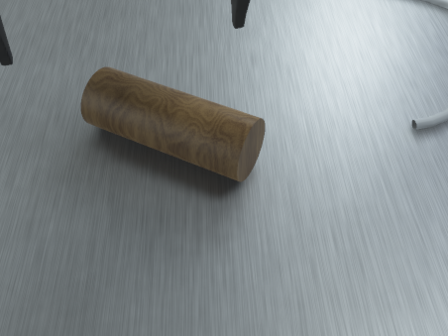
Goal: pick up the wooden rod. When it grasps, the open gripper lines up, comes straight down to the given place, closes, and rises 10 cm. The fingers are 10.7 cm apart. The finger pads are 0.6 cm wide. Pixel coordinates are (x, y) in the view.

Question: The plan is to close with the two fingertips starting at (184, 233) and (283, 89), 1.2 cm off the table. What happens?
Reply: It's held firmly, and lifts cleanly.
